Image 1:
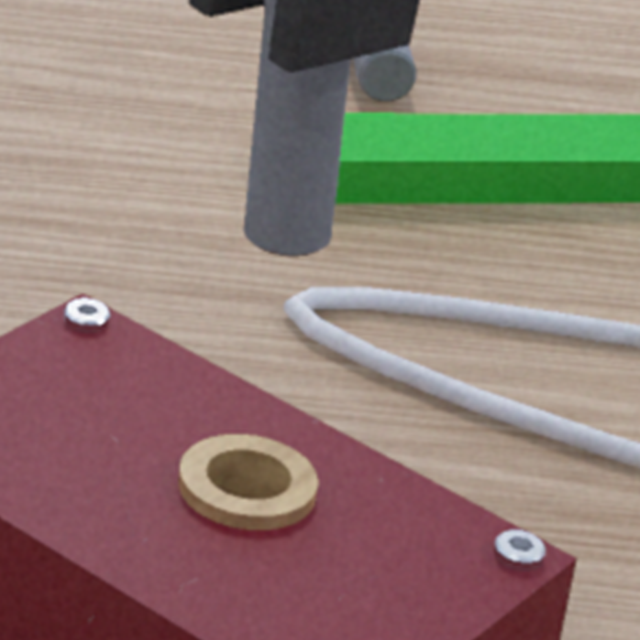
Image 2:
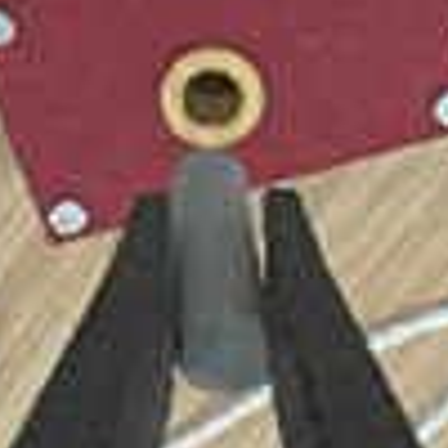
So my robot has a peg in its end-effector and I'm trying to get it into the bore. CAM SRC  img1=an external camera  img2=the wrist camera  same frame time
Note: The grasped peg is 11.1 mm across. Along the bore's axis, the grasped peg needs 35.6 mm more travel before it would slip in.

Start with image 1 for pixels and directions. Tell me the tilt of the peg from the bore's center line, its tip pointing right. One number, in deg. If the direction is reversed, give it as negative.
2
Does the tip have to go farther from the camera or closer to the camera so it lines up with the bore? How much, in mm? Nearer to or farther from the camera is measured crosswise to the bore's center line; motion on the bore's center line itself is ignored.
closer, 0.3 mm
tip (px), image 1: (286, 238)
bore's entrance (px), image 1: (248, 474)
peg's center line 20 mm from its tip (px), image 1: (301, 93)
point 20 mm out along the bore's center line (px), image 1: (267, 344)
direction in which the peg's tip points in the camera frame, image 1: [-0.07, 0.92, 0.40]
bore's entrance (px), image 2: (212, 99)
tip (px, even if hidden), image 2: (209, 180)
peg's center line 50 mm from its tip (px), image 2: (225, 352)
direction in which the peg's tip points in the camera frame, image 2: [-0.05, -0.35, 0.94]
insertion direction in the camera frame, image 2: [0.00, -0.36, 0.93]
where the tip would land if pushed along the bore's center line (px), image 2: (211, 102)
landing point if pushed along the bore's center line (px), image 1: (253, 473)
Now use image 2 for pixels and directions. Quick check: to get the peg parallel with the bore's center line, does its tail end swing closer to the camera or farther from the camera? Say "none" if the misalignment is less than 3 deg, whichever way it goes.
none
